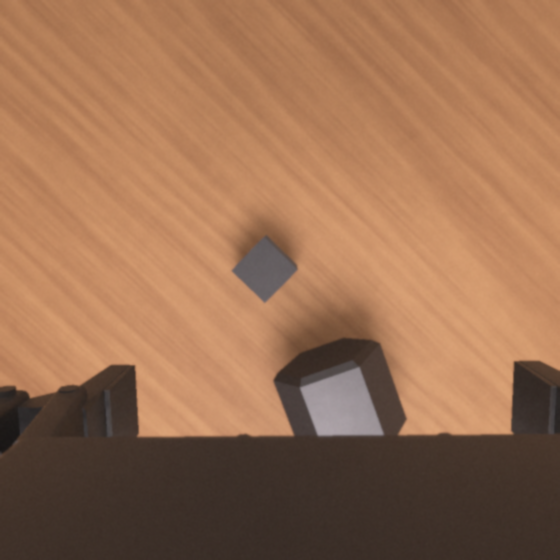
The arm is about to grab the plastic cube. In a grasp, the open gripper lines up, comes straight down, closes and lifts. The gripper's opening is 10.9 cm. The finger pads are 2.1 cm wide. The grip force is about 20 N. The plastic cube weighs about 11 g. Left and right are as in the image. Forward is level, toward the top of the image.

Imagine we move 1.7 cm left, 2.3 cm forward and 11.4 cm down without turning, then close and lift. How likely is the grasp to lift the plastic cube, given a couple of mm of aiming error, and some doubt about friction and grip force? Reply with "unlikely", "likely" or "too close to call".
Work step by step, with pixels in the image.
Open fingertips: [168, 273] and [384, 270]
Their height above the table: 1.1 cm
Way in: clear.
The fingers overlap it by 1.2 cm from their tips.
Width at the pads: 3.1 cm
Once gripped, the pads press on it head-on.
Weight: about 11 g
Center of mass: [265, 267], 0.2 cm horizontally from the middle of where it's gripped
The pads can hold that.
Answer: likely

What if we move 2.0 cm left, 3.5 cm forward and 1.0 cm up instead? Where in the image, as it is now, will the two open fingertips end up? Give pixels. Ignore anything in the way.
[46, 285] and [458, 279]

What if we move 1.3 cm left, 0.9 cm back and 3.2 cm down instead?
[129, 390] and [435, 388]

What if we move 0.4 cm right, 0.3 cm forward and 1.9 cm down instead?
[166, 370] and [501, 366]
